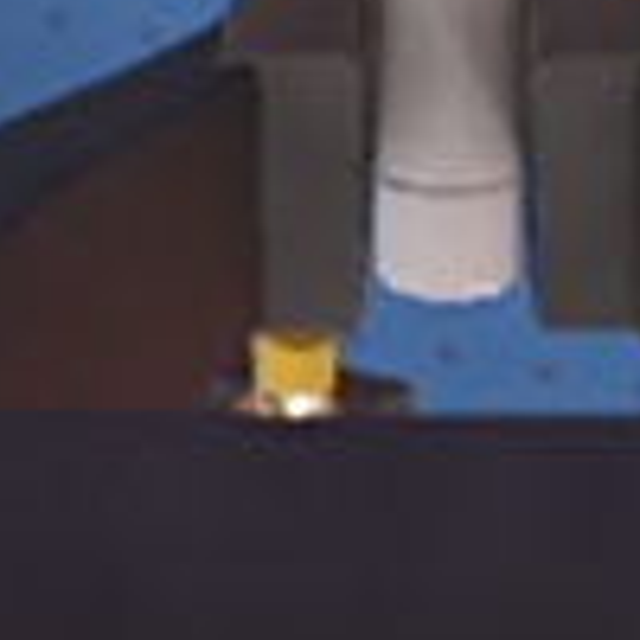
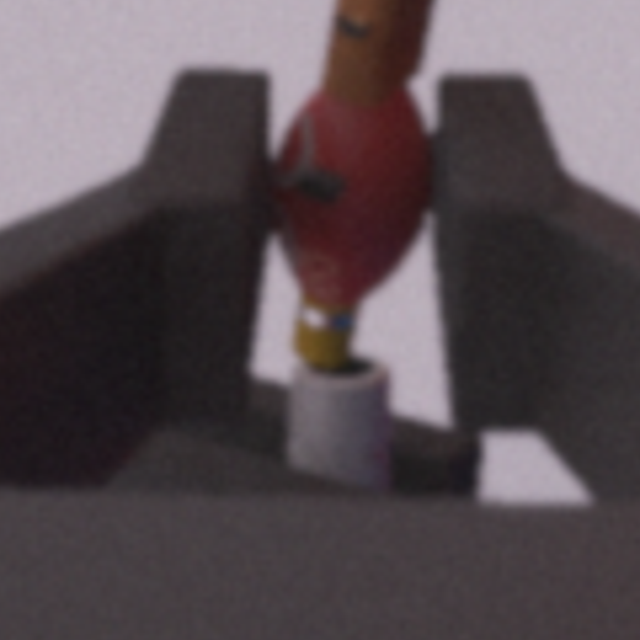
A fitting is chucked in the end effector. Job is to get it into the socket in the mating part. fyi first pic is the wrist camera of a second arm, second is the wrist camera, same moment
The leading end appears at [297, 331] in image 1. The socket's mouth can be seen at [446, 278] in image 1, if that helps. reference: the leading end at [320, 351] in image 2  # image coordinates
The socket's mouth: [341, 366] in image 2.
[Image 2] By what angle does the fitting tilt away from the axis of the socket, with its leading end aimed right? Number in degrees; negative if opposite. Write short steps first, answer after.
Leading end at [320, 351]
20 mm back along its center line: [362, 129]
If it were straight, that would be at [324, 110]
The difference has a component of 38.5 px right
At about 12.85 px/mm, that's 38.5 / 12.85 = 3.0 mm
Its tail end leans asin(3.0 / 20) = 9° that way, so its leading end points left
Answer: -9

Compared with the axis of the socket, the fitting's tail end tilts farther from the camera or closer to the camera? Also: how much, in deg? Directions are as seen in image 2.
closer, 11°

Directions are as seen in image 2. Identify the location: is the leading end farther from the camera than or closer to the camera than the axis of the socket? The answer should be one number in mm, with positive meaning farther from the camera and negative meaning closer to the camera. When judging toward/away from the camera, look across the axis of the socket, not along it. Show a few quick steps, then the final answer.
Image 2: leading end at [320, 351], socket at [341, 366]
Image 1: leading end at [297, 331], socket at [446, 278]
Let g be the gap along the axis, d the offset away from image 2's camera, and s the offset to the right in image 2
s ≈ -1.8 mm
In image 2 it looks 1.2 mm out along the axis: 0.94 g + 0.34 d = 1.2
In image 1 it looks -9.9 mm across the axis (right is positive): 0.87 d + 0.5 s = -9.9
Solving: g = 5.0 mm, d = -10.3 mm
Answer: -10.3

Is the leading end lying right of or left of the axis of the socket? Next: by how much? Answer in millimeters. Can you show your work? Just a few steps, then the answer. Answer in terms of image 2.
Leading end at [320, 351], socket at [341, 366]
Gap along the axis ≈ 5.0 mm
Pushed straight in, it lands at [320, 408]
Its miss has a component of 20.9 px left
Scale that way ≈ 11.87 px/mm
Offset = 20.9 / 11.87 = 1.8 mm
Answer: left, 1.8 mm

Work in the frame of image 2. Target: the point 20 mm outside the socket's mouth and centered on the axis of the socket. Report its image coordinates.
[345, 141]

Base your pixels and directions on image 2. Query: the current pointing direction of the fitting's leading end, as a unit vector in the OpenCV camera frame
[-0.16, 0.88, 0.44]

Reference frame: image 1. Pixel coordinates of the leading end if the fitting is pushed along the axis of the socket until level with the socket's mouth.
[296, 260]

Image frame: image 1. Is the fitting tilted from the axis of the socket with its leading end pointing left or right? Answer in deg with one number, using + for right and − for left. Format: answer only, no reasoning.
5
